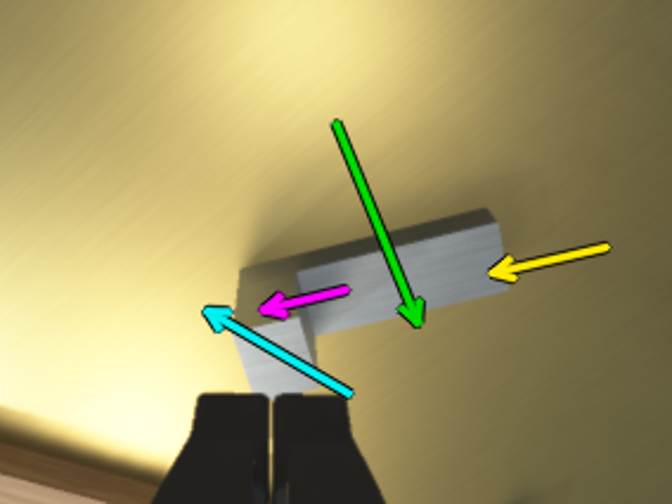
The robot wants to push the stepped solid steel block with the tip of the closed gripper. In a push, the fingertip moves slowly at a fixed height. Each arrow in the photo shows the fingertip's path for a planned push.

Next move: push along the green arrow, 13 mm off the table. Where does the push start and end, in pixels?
From (336, 123) to (417, 322)

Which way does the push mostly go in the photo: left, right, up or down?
down

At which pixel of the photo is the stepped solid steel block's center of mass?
(341, 296)

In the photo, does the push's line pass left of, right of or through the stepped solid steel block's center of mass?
Right of it

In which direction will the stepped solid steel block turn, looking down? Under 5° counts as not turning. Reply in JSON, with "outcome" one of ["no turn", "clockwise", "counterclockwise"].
{"outcome": "clockwise"}
